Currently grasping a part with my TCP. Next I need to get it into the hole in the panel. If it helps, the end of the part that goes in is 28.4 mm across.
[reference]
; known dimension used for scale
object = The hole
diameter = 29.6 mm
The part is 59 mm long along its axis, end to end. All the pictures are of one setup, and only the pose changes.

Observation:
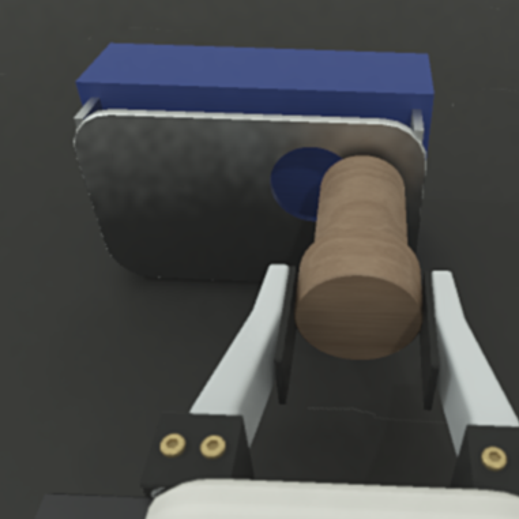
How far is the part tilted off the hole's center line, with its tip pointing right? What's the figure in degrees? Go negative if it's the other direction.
0

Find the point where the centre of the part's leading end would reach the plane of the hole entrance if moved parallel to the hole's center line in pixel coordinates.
(362, 188)

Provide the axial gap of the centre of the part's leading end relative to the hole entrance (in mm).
2

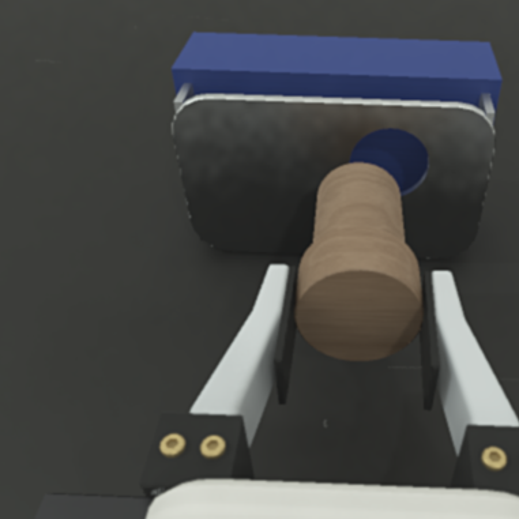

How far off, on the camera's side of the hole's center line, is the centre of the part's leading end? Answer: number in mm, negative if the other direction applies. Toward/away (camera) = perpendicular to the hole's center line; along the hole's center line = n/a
1

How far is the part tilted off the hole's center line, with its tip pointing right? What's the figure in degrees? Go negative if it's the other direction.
-2

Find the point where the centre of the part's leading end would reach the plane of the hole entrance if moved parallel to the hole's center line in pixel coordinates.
(360, 163)

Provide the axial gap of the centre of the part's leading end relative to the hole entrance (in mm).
24

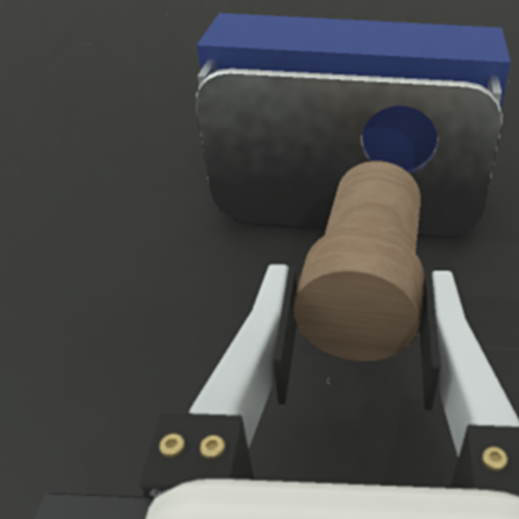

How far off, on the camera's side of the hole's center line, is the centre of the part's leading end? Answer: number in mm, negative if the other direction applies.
0

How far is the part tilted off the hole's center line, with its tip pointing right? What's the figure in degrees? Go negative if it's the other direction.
3

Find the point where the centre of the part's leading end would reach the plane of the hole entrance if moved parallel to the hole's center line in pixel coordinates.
(384, 139)

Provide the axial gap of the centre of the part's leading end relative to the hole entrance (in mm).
40

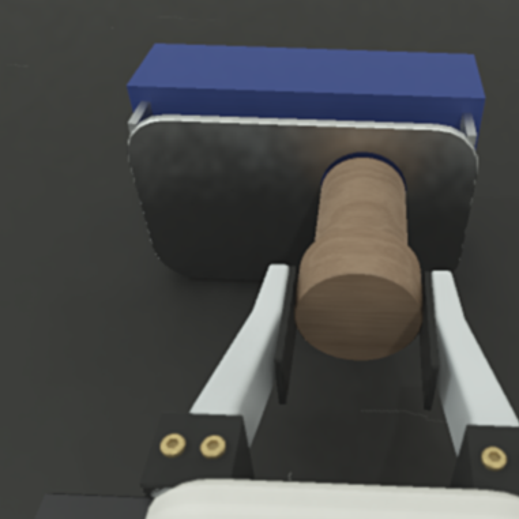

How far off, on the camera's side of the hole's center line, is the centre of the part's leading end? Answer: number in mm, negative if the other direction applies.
0

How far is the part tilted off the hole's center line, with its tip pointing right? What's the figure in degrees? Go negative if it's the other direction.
0

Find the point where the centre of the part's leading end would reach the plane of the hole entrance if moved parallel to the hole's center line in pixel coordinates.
(363, 189)

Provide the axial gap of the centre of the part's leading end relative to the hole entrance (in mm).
3

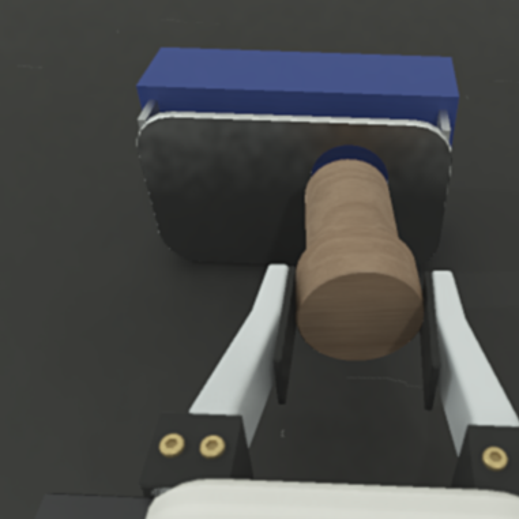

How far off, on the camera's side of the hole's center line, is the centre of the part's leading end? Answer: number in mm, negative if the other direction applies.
9

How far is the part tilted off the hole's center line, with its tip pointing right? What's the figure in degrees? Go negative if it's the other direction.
-6

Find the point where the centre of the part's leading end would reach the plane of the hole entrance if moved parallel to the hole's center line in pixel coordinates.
(349, 158)

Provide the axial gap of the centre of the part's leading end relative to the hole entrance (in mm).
24

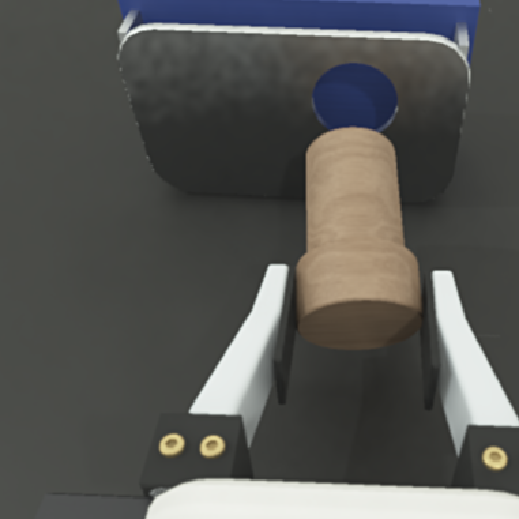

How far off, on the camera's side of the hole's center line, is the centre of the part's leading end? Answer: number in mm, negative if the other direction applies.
-3

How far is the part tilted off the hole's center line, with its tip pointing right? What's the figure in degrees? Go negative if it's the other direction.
-7

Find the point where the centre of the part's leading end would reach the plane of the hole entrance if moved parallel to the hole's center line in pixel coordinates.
(355, 110)

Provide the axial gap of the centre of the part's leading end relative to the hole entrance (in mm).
26

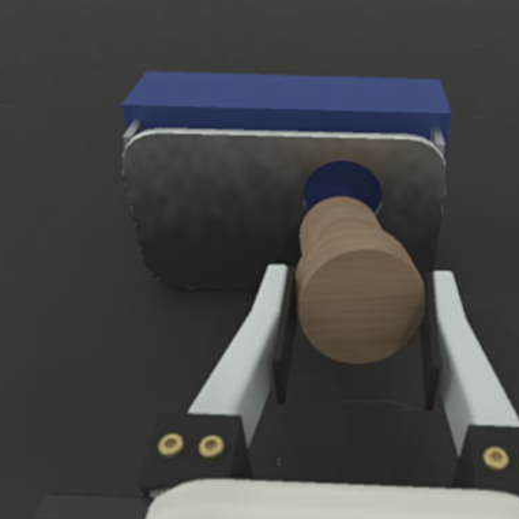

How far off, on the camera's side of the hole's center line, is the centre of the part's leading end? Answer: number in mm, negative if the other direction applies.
-6

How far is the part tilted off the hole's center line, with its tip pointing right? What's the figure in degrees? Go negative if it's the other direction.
-6

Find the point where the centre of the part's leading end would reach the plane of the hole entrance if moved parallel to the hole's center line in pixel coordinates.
(340, 210)

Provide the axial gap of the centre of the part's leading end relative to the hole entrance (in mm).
17

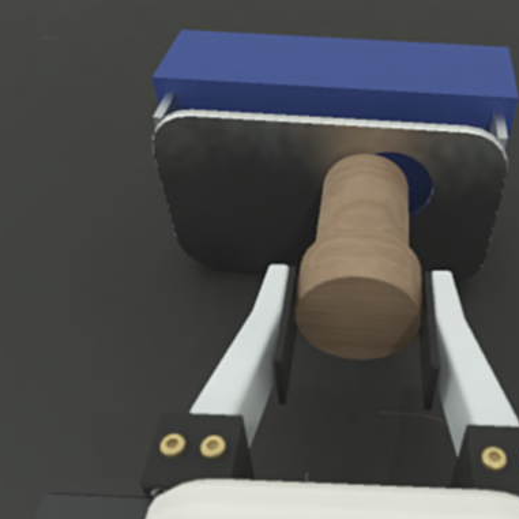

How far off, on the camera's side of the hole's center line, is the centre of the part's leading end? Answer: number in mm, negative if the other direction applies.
-1

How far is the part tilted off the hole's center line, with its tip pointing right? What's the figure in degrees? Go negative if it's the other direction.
-2

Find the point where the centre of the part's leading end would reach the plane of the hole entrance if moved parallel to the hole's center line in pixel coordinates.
(365, 188)

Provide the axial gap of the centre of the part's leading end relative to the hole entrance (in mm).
1
